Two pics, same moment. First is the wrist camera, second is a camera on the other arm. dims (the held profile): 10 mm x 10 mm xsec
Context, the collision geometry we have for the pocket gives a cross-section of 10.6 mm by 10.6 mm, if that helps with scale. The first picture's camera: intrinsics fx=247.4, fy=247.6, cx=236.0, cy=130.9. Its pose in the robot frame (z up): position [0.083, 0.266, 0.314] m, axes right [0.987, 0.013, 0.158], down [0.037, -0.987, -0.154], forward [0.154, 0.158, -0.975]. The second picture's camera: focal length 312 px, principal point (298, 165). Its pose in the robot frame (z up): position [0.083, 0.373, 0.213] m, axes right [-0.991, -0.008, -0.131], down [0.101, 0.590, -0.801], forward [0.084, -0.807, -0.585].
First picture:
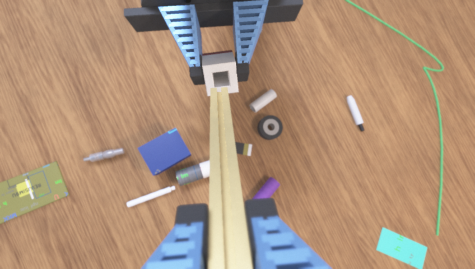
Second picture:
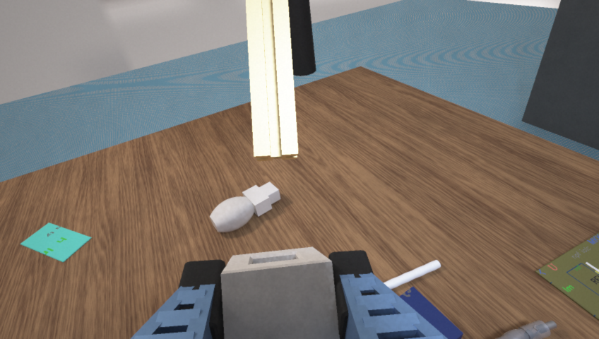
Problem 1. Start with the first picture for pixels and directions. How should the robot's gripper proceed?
Turn the held profile 4° counterclockwise, as seen from its tail end. Move the held profile 2.3 mm right. Then guide it straight in.

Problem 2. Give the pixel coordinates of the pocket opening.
(221, 79)

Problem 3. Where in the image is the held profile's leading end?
(219, 95)

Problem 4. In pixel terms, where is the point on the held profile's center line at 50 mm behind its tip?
(222, 144)

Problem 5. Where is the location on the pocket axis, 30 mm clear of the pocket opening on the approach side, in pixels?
(223, 100)

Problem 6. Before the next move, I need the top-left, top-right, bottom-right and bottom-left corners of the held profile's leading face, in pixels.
(210, 87), (227, 87), (228, 102), (211, 103)

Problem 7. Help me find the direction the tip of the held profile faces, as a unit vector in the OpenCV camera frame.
[-0.08, -0.54, 0.84]

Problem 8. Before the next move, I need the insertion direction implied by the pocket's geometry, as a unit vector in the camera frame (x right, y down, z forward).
[-0.11, -0.56, 0.82]

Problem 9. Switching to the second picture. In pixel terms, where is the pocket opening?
(275, 257)

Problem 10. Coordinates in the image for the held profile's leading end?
(276, 157)

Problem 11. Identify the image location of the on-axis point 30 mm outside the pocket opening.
(265, 131)

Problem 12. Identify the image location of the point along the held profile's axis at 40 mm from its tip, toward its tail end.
(267, 1)

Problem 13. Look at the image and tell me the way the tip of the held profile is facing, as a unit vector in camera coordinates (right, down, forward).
[0.07, 0.99, -0.10]

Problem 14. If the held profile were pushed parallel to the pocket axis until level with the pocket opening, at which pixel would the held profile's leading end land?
(284, 256)

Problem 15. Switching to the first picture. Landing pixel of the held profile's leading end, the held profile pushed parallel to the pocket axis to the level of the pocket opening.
(217, 79)

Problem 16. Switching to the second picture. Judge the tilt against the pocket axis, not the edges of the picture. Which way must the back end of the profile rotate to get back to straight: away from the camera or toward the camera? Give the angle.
Away from the camera, 2°
